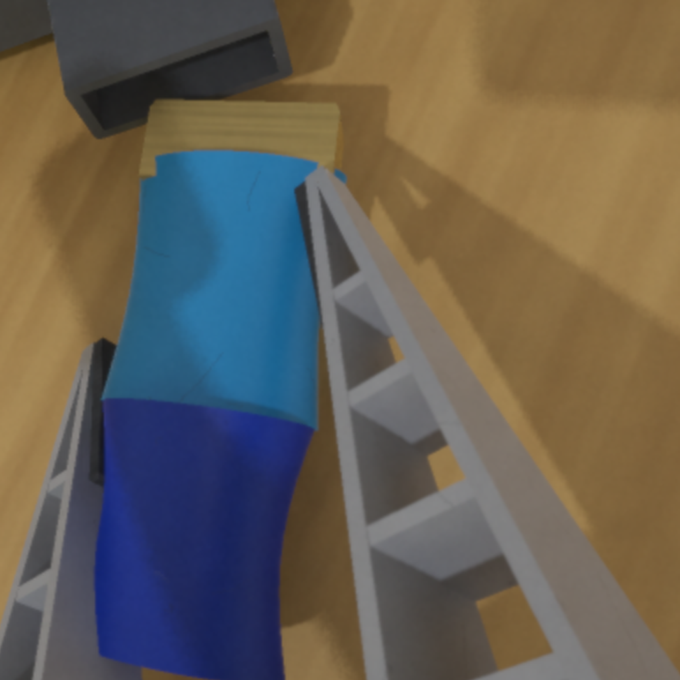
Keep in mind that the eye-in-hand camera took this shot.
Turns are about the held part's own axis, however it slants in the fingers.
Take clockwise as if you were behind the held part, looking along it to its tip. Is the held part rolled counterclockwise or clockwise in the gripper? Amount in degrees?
30 degrees clockwise
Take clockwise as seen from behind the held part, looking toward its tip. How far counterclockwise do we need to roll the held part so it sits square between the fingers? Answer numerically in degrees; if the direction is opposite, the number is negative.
30
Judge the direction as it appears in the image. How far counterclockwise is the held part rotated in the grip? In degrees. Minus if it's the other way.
-30
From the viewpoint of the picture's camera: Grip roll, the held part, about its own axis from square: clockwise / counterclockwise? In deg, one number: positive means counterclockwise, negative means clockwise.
-30
